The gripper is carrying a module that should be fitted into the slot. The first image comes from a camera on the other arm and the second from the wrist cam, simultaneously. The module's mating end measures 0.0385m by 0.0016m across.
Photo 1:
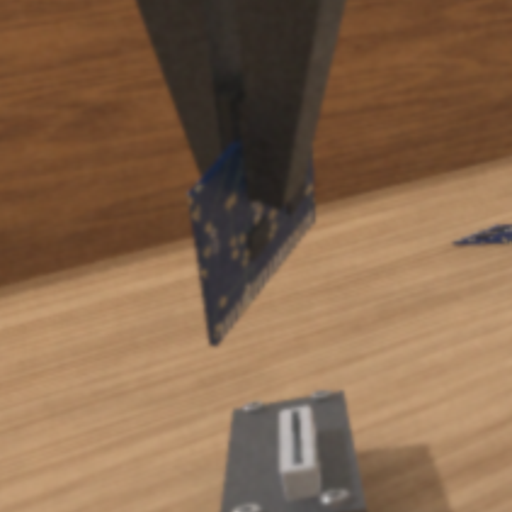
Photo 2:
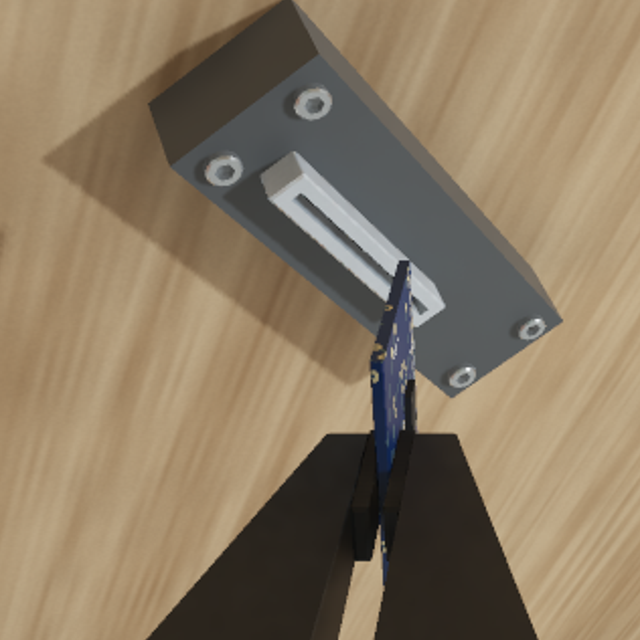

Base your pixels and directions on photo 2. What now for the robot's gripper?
Swing the module's tail end 15° to the right and 30° further from the camera, pivoting on its leading end. Twist it 33° anticlockwise, as seen from its tail end. Shift the module 0.2 cm to the right and 0.6 cm further from the camera. Then push it straight in.
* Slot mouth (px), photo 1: x=296, y=435
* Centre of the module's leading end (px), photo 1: x=264, y=281
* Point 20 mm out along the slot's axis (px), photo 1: x=277, y=340
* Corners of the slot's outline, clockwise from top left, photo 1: x=290, y=411, x=299, y=409, x=303, y=464, x=293, y=465
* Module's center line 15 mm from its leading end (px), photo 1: x=258, y=217
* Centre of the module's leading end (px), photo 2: x=410, y=385
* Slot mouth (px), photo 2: x=365, y=258
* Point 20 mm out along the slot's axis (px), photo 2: x=404, y=343
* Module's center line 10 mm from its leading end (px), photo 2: x=403, y=416
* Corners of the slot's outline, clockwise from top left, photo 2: x=291, y=200, x=301, y=192, x=428, y=309, x=420, y=315
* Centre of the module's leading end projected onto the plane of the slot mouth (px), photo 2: x=343, y=239
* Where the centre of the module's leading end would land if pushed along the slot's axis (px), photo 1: x=297, y=445
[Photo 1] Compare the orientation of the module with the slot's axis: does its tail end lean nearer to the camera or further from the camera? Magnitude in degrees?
Nearer, 33°
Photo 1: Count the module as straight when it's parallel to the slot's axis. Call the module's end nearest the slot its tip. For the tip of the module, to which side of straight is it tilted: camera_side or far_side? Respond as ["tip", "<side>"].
["tip", "far_side"]
